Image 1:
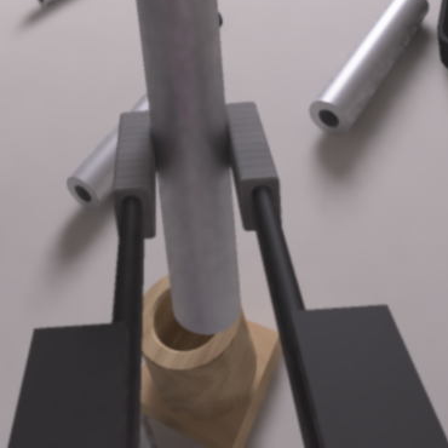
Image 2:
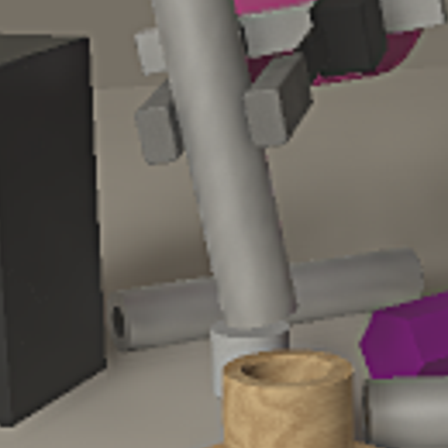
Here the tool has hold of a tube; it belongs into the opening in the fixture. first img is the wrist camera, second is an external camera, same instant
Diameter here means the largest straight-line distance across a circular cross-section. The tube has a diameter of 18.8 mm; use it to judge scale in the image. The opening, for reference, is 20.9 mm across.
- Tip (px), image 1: (206, 304)
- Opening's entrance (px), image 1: (186, 314)
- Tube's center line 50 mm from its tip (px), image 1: (191, 147)
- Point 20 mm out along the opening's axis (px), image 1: (169, 267)
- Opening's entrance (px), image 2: (287, 368)
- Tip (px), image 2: (260, 313)
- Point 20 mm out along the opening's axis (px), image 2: (286, 289)
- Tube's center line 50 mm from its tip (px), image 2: (218, 118)
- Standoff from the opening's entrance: 12 mm
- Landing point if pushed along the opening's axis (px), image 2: (261, 358)
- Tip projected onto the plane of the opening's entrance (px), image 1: (216, 332)
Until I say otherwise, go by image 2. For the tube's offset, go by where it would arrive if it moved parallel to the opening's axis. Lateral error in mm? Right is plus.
-6 mm
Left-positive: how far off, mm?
6 mm
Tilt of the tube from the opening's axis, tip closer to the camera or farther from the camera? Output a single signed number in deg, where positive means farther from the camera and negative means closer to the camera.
3.8
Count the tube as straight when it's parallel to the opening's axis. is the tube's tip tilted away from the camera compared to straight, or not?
yes
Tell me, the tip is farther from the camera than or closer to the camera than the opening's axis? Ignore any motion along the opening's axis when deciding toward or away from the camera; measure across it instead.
Farther
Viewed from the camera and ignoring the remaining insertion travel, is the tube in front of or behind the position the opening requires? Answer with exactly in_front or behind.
behind
